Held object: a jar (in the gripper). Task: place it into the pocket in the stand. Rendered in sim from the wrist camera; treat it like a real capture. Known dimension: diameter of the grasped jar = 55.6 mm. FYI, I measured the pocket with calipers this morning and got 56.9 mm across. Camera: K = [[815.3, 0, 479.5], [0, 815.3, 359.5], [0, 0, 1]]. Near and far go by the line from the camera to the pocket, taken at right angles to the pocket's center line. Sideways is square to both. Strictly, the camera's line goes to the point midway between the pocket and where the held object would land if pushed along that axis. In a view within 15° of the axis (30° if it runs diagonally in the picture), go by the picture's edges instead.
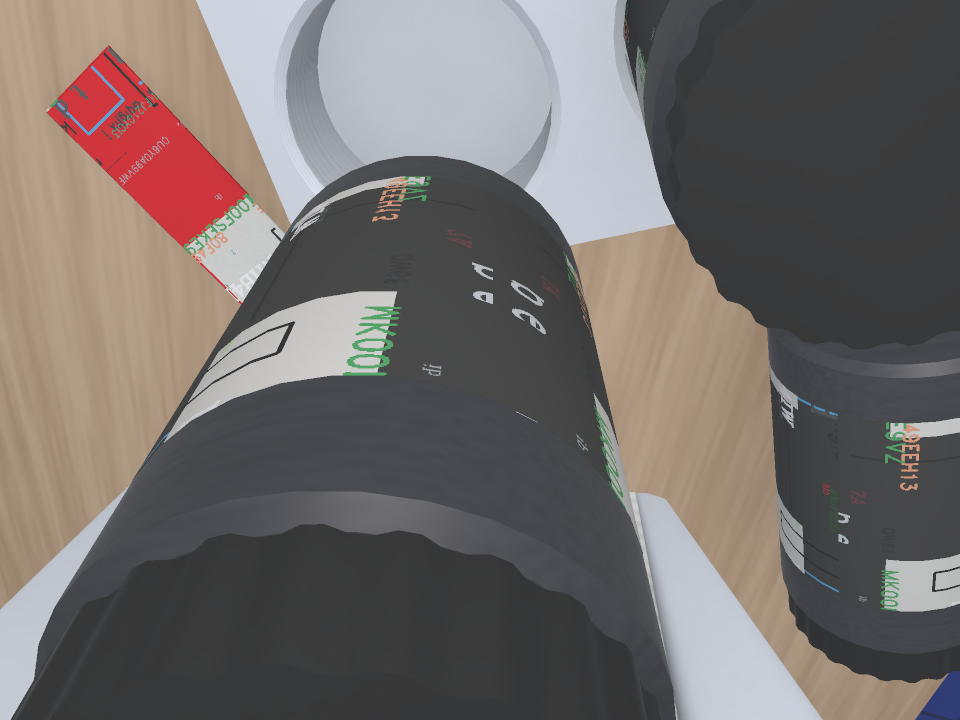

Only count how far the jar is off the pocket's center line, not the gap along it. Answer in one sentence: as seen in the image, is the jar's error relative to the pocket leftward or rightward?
Its error is rightward.
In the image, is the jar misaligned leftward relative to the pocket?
No
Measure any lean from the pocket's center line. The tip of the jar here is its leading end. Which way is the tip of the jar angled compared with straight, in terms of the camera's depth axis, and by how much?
Away from the camera, 5°
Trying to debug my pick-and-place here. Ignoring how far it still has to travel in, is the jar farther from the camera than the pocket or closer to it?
Farther
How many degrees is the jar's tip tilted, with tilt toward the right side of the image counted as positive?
-3°
